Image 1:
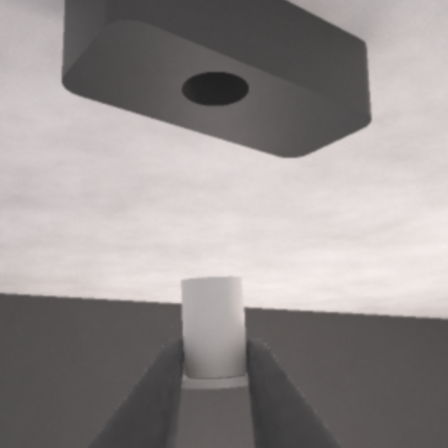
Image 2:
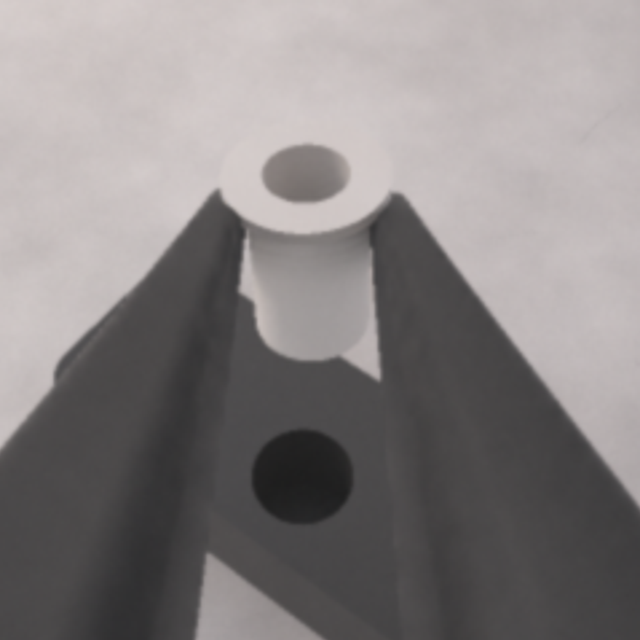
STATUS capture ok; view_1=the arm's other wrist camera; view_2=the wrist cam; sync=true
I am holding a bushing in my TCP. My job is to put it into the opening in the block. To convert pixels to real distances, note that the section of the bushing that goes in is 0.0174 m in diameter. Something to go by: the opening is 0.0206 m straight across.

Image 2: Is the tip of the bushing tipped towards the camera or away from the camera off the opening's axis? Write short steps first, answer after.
If it were straight, the bushing would be seen about 34° from end-on
It's seen about 41° from end-on
Its tail end leans 41 - 34 = 7° away from the camera, so its tip points towards the camera
=> towards
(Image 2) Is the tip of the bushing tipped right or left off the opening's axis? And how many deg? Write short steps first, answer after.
Tip at x=312, y=316
20 mm back along its center line: x=308, y=222
If it were straight, that would be at x=313, y=237
The difference has a component of 5.2 px left
At about 7.09 px/mm, that's 5.2 / 7.09 = 0.7 mm
Its tail end leans asin(0.7 / 20) = 2° that way, so its tip points right
=> right, 2°
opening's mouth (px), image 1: x=215, y=89
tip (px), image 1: x=211, y=278
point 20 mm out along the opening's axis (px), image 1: x=216, y=151
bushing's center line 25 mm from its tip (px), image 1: x=215, y=367
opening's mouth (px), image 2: x=302, y=475
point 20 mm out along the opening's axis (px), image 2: x=302, y=428
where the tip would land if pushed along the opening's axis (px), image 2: x=311, y=481
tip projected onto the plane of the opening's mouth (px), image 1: x=209, y=88
